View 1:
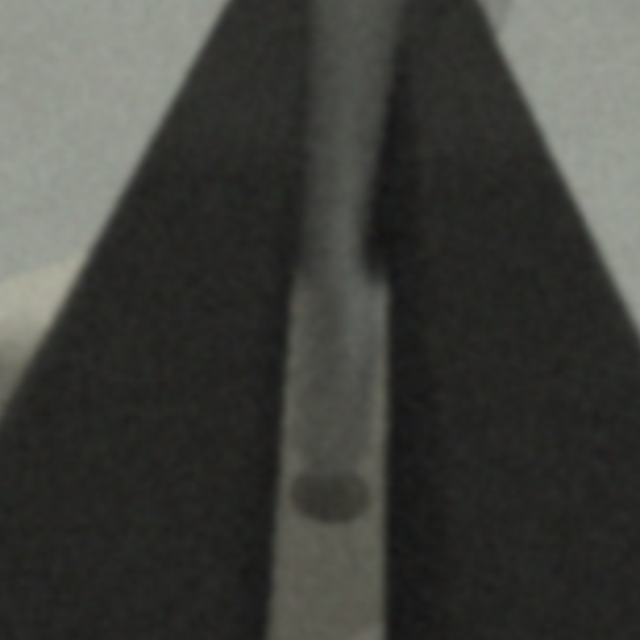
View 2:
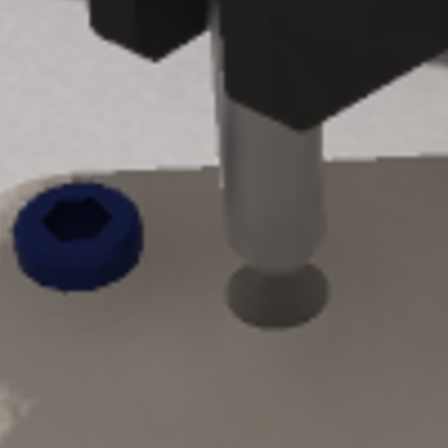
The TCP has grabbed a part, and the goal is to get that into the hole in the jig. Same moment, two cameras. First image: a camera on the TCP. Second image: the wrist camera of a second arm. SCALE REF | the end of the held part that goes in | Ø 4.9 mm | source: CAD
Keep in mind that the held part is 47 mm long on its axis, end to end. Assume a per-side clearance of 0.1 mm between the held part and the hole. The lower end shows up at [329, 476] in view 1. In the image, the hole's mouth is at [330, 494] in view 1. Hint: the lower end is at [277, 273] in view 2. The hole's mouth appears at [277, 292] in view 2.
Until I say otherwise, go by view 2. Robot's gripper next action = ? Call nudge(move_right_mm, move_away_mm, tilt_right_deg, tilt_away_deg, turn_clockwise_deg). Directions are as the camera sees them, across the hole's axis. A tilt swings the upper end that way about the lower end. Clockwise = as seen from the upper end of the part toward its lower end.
nudge(-0.1, 0.1, 0, 0, 0)
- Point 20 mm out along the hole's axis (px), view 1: [345, 210]
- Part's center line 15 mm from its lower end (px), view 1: [340, 267]
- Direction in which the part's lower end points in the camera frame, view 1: [-0.01, 0.86, 0.52]
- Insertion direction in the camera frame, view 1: [-0.01, 0.86, 0.52]
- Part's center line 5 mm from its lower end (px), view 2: [273, 196]
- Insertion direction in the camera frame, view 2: [0.00, 0.75, 0.66]
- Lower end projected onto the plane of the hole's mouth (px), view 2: [278, 293]
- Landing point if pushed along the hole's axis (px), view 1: [328, 493]
